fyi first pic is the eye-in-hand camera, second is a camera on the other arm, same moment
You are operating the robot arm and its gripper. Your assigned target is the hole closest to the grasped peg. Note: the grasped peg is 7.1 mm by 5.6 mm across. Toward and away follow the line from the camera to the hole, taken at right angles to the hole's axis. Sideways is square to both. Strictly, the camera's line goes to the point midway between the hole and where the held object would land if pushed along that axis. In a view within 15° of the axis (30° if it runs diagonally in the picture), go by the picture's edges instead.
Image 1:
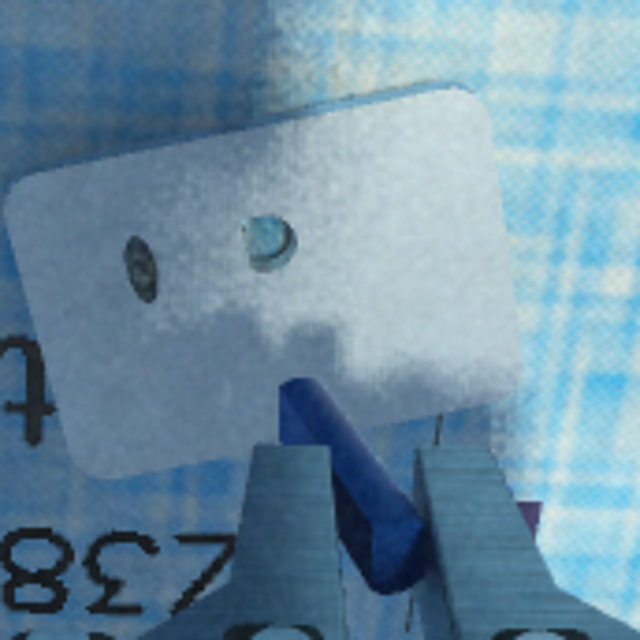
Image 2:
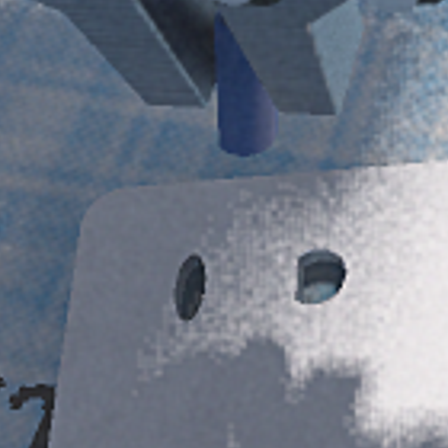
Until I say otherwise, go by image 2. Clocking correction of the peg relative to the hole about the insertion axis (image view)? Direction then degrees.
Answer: CCW 12 deg
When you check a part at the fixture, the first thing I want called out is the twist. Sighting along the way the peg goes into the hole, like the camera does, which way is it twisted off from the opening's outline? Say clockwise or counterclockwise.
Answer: clockwise
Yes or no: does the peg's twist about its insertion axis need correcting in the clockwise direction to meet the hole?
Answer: No
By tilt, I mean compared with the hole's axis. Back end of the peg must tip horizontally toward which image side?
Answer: Left
